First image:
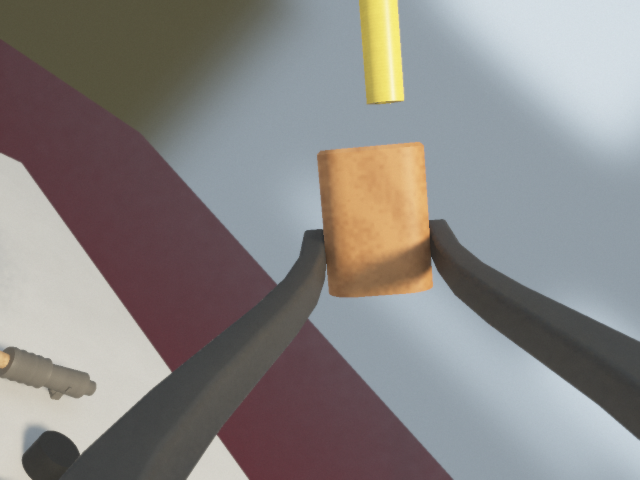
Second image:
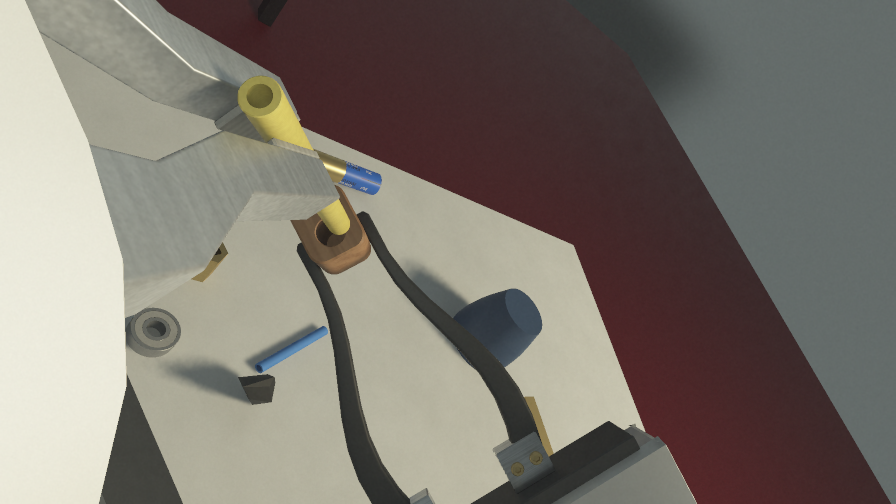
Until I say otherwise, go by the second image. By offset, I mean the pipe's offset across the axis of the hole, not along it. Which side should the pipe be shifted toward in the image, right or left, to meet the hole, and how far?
Left, 3.9 mm

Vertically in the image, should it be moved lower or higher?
Lower

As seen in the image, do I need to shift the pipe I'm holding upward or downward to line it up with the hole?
downward

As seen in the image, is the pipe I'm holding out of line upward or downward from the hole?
upward
